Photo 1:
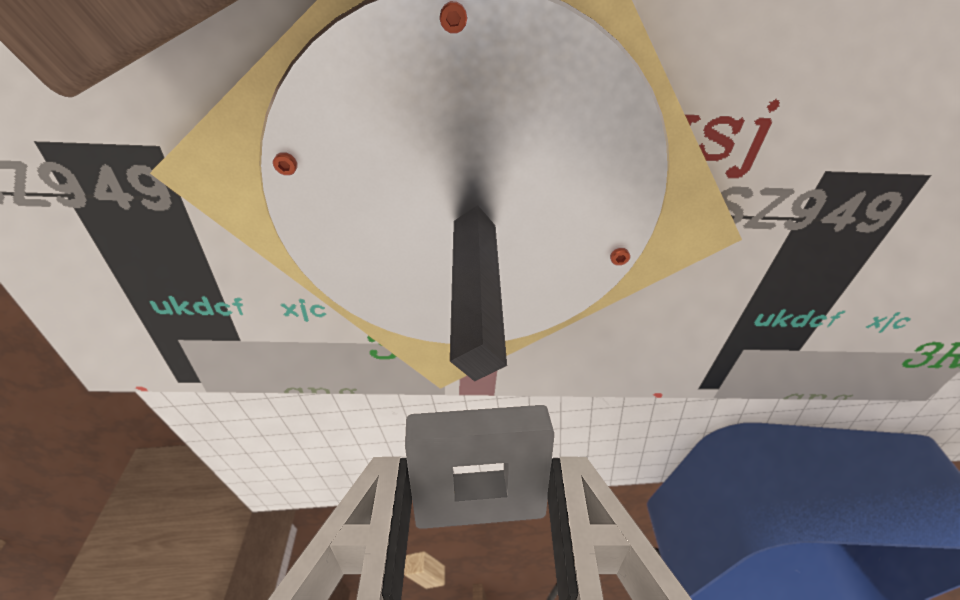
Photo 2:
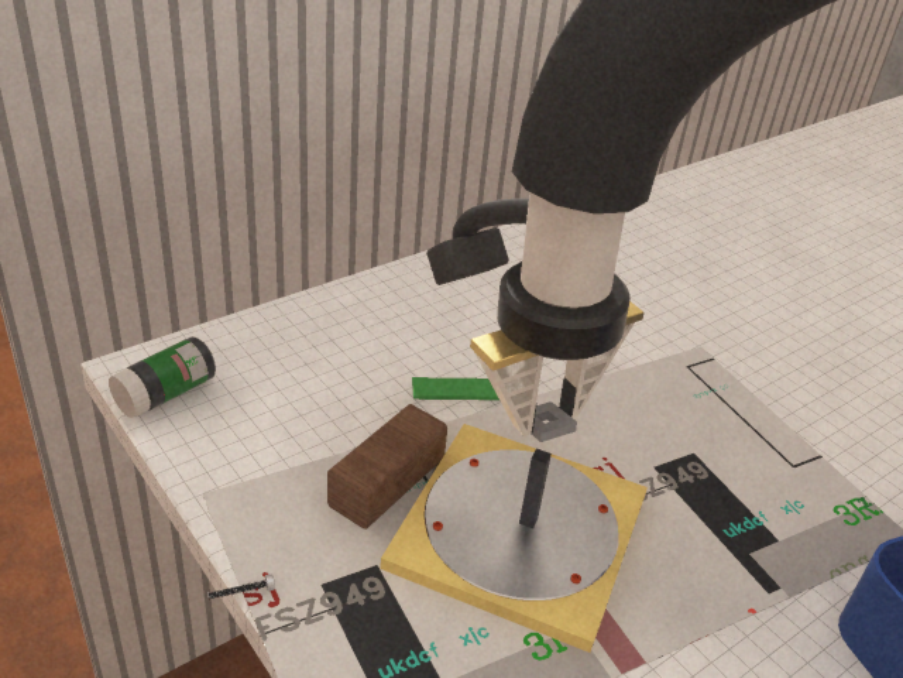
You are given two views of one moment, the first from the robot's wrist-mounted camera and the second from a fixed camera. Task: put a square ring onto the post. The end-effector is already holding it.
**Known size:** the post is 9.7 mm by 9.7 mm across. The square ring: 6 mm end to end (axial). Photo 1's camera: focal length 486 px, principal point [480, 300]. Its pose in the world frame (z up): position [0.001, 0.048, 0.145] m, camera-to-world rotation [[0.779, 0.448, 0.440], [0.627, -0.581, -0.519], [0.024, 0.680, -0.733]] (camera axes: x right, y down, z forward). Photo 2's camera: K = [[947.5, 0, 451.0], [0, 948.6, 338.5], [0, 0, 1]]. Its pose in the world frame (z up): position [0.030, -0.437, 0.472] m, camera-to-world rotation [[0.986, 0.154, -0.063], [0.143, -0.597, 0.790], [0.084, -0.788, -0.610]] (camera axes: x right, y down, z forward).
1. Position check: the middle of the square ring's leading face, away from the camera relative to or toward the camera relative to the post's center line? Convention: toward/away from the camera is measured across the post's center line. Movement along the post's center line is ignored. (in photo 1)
Toward

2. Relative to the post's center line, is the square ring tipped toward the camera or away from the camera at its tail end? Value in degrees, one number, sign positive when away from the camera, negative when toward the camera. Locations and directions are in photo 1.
-10
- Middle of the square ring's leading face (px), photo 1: [478, 455]
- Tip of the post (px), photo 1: [478, 363]
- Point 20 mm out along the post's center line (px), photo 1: [480, 439]
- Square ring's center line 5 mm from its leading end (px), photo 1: [480, 476]
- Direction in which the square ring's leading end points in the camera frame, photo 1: [-0.09, -0.54, 0.83]
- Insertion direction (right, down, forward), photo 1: [-0.02, -0.68, 0.73]
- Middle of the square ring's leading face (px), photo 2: [545, 426]
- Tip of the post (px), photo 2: [541, 455]
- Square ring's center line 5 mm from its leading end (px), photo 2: [546, 418]
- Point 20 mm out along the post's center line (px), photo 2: [546, 431]
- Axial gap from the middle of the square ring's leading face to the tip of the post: 24 mm
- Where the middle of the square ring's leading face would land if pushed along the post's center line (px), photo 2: [539, 455]
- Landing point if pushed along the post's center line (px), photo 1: [476, 361]

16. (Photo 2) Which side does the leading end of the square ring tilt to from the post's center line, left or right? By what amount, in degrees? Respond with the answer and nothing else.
Right, 4°

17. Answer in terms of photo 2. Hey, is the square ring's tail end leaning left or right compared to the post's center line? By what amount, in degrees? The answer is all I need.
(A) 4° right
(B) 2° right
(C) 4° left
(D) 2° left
C
